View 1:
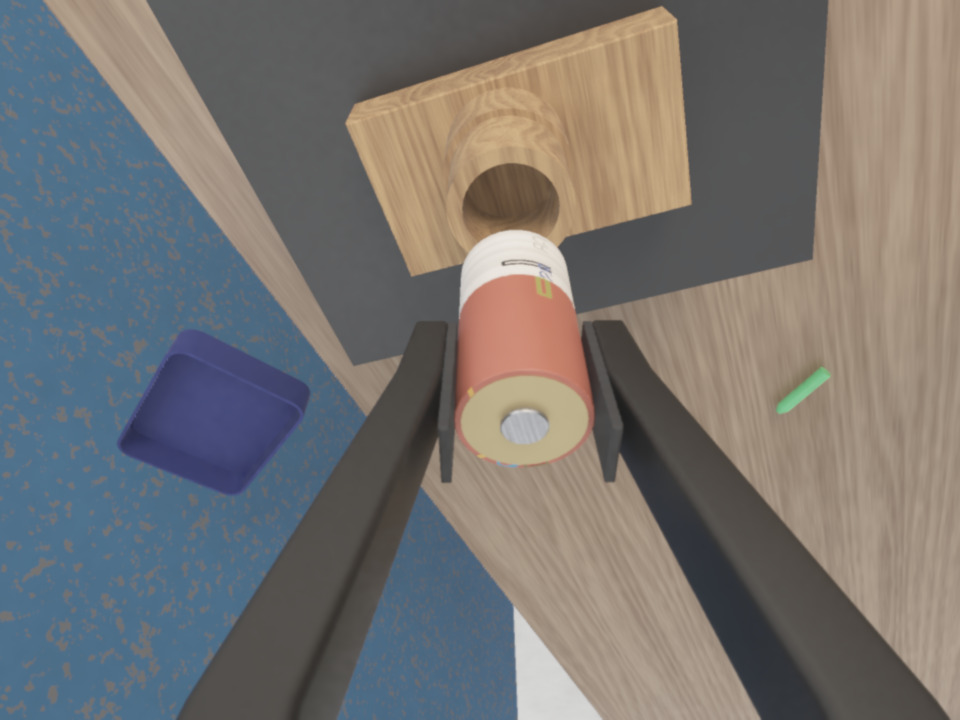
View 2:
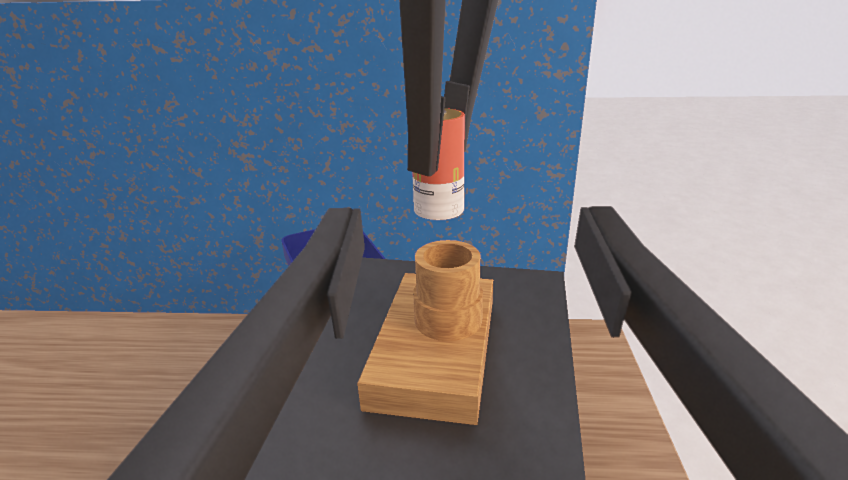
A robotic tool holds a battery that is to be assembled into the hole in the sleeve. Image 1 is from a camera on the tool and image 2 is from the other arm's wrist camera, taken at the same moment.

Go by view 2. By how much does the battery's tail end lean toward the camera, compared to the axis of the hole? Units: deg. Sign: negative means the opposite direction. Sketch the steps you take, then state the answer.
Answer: Tip at [438, 209]
20 mm back along its center line: [438, 173]
If it were straight, that would be at [438, 173]
The difference has a component of 0.0 px away from the camera
At about 0.69 px/mm, that's 0.0 / 0.69 = 0.0 mm
Its tail end leans asin(0.0 / 20) = 0° that way
Answer: 0
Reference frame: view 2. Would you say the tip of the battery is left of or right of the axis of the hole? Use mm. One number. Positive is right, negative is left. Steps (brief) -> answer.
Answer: Tip at [438, 209], hole at [447, 255]
Gap along the axis ≈ 26.4 mm
Pushed straight in, it lands at [439, 253]
Its miss has a component of 7.8 px left
Scale that way ≈ 1.83 px/mm
Offset = 7.8 / 1.83 = 4.3 mm
Answer: -4.3
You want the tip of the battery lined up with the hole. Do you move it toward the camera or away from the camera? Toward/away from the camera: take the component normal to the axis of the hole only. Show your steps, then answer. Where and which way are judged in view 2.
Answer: View 2: tip at [438, 209], hole at [447, 255]
View 1: tip at [514, 276], hole at [510, 210]
Let g be the gap along the axis, d the offset away from view 2's camera, and s the offset to the right in view 2
s ≈ -4.3 mm
In view 2 it looks 23.9 mm out along the axis: 0.87 g + 0.5 d = 23.9
In view 1 it looks -0.5 mm across the axis (right is positive): -0.94 d - 0.34 s = -0.5
Solving: g = 26.3 mm, d = 2.1 mm
Answer: toward
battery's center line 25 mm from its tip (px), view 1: [518, 339]
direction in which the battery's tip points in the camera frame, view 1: [0.00, -0.64, 0.77]
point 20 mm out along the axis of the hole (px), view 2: [447, 222]
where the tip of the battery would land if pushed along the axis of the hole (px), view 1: [510, 225]
